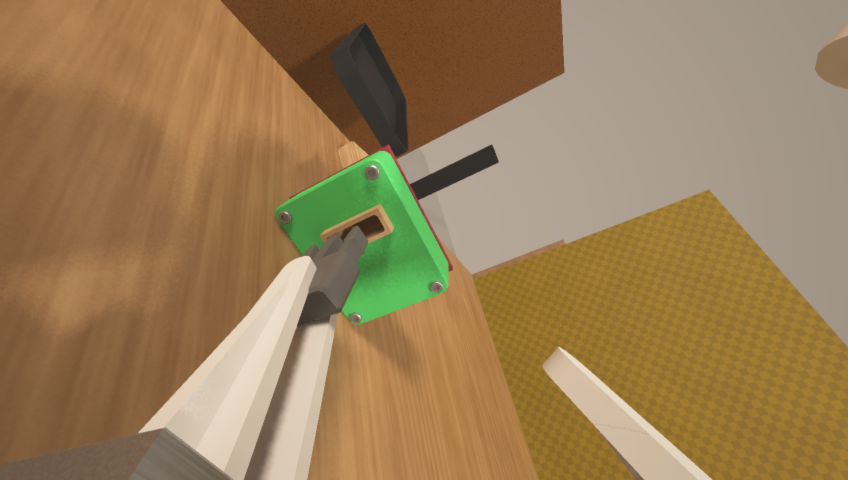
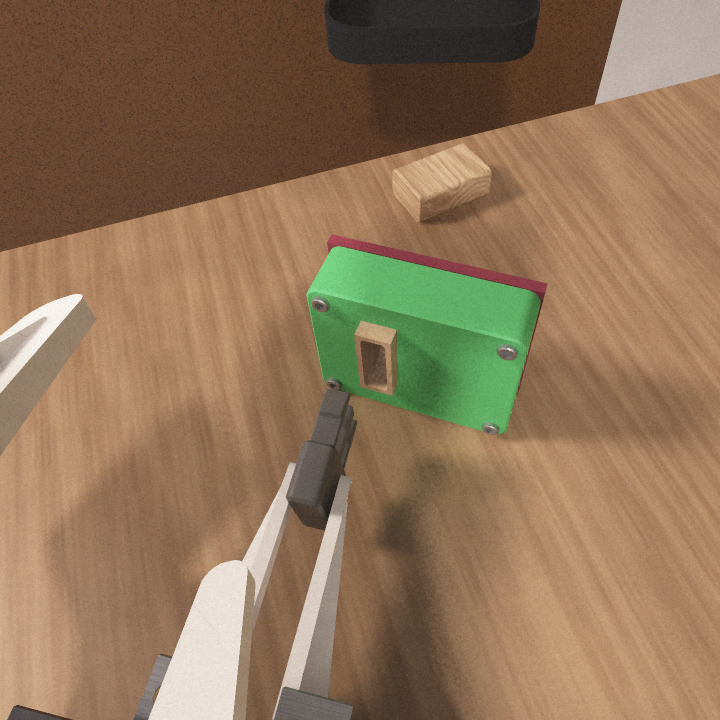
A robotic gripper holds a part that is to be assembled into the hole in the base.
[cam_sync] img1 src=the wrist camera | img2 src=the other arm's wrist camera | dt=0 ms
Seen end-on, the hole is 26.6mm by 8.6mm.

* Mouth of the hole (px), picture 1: (355, 234)
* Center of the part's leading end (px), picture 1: (339, 243)
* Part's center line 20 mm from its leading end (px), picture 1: (317, 276)
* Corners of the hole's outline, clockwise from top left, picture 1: (325, 237), (376, 213), (386, 230), (335, 253)
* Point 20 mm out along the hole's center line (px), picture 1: (340, 254)
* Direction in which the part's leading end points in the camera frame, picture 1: [0.13, -0.53, 0.84]
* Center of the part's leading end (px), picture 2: (342, 406)
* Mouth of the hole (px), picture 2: (374, 366)
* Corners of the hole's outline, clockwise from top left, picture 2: (359, 339), (385, 346), (387, 391), (364, 385)
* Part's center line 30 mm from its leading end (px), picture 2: (316, 494)
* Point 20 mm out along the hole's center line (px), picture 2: (352, 415)
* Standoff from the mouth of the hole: 19 mm
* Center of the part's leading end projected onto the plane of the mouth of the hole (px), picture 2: (363, 361)
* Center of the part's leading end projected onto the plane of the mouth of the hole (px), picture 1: (352, 225)
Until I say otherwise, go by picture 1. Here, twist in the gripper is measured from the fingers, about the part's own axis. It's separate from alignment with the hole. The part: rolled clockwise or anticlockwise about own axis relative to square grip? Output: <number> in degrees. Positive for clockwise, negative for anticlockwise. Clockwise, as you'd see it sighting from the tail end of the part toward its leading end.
-10
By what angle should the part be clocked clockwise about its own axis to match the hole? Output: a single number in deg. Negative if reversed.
0
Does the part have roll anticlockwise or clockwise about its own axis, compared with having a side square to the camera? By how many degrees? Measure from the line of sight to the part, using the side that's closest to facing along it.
Clockwise, 28 deg
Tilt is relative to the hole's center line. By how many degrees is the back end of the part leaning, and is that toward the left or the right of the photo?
3°, toward the left.
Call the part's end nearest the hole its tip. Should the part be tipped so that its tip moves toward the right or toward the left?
Its tip should move toward the left.
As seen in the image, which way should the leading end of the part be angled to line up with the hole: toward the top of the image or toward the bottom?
bottom
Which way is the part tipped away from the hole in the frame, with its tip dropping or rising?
rising
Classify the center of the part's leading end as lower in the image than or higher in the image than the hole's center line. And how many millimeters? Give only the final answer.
Higher, 4 mm
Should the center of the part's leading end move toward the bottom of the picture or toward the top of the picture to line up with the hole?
Down
